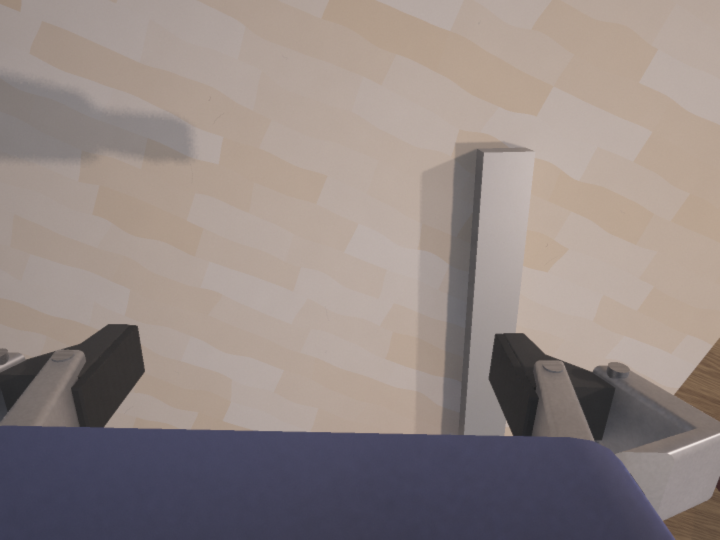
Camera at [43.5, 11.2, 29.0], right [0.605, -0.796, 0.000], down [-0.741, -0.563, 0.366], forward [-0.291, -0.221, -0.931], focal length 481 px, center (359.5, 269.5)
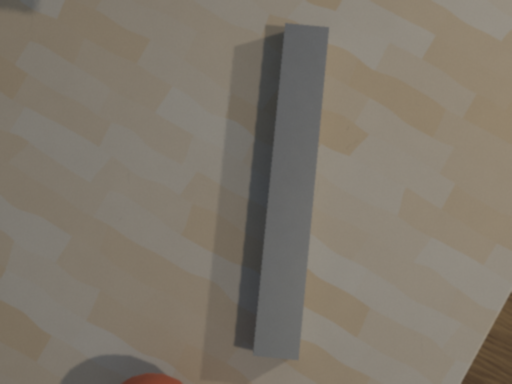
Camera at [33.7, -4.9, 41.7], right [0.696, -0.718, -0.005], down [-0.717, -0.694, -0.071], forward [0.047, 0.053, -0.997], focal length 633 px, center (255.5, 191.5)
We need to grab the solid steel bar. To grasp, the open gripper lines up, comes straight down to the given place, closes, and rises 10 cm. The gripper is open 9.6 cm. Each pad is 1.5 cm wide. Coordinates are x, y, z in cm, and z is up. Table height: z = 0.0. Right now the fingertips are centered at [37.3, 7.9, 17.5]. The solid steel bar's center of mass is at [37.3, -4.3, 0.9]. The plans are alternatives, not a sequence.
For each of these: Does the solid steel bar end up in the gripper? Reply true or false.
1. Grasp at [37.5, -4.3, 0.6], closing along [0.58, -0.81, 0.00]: true
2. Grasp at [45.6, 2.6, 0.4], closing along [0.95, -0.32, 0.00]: false
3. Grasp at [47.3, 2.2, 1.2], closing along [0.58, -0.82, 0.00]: false
